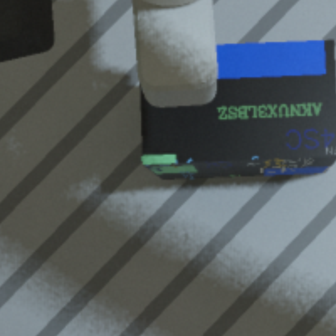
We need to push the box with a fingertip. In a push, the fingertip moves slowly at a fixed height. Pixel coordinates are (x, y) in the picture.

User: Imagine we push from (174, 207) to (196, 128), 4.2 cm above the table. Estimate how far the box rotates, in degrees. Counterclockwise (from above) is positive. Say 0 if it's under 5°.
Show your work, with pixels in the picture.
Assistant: In the picture, it goes mostly up.
The center of mass is at (240, 116).
The push's line passes left of the center of mass.
Pushing up, left of the center of mass, turns it clockwise.
Answer: -22
